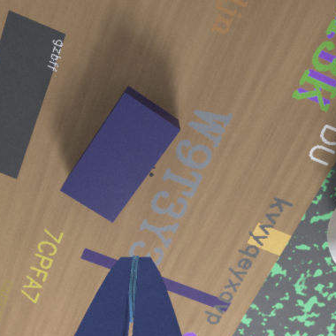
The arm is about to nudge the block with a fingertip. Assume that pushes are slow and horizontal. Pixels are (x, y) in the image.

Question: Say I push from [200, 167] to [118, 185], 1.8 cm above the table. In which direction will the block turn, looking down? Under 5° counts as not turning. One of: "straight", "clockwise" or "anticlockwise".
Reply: clockwise
